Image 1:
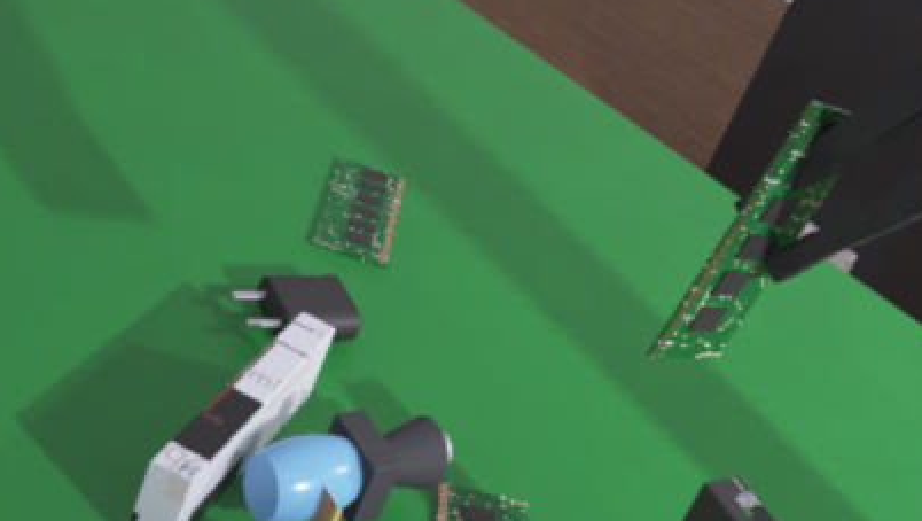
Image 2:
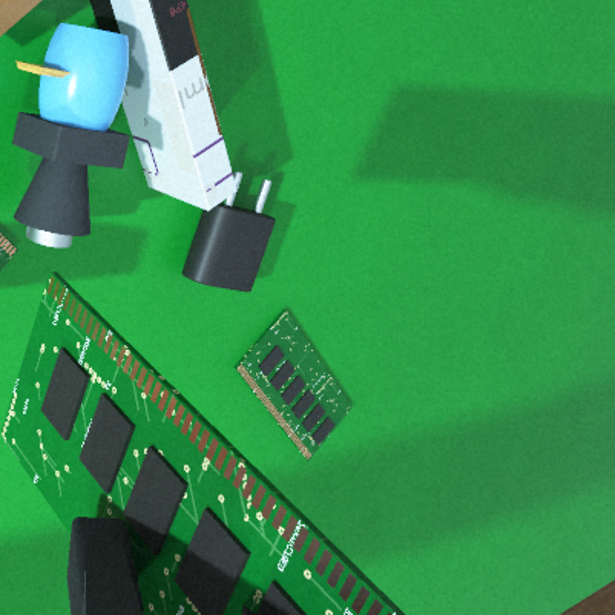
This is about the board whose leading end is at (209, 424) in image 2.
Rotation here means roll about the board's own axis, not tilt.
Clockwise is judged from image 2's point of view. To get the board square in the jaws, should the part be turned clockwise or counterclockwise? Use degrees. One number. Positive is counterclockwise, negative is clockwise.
-27
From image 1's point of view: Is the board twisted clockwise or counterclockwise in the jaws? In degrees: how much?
27 deg counterclockwise
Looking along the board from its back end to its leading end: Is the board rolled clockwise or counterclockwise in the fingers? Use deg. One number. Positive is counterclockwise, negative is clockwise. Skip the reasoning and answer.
-27
